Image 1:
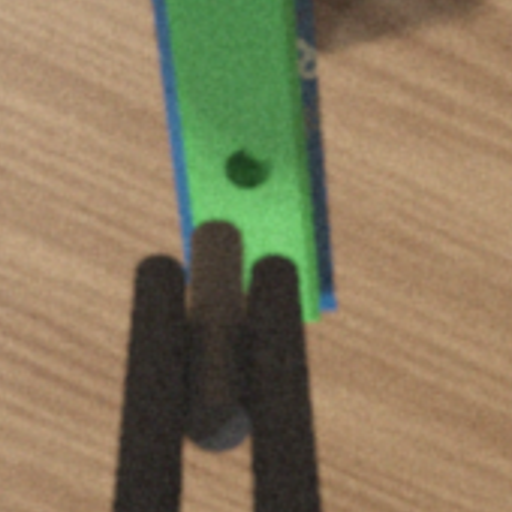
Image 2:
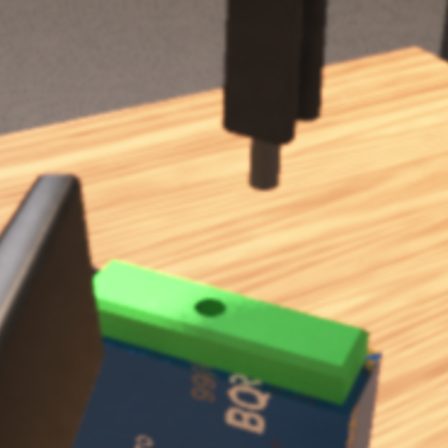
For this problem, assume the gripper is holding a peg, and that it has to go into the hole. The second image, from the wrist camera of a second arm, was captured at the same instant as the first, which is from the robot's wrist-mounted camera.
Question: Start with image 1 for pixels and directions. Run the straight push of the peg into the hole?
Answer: No. Tilt the peg's back end 3 deg nearer to the camera, pivoting on its tip. Move the peg 4.1 mm to the right and 8.3 mm further from the camera. Then push it straight in.
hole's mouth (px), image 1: [247, 169]
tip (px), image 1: [217, 240]
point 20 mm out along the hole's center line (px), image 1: [248, 244]
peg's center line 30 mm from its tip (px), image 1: [217, 415]
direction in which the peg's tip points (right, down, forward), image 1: [0.00, -0.40, 0.92]
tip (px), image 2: [264, 183]
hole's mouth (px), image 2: [210, 307]
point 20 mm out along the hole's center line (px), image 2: [217, 228]
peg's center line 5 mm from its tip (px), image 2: [265, 162]
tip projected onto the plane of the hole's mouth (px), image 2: [251, 309]
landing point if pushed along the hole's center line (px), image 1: [220, 119]
